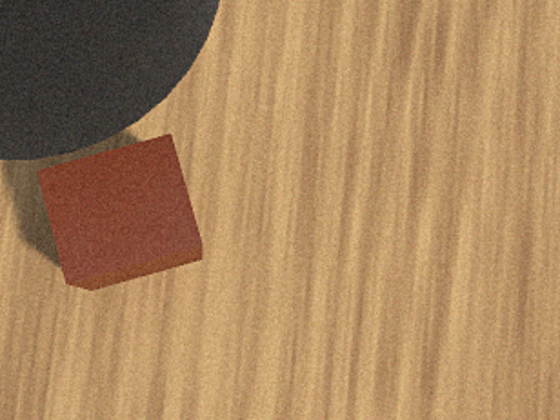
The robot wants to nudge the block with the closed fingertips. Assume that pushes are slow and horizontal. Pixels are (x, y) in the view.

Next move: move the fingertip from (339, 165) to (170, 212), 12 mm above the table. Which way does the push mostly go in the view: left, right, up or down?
left

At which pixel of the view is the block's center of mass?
(127, 219)

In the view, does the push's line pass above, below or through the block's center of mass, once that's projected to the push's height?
Through it

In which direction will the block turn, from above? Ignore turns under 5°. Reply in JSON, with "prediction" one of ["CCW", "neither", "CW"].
{"prediction": "neither"}
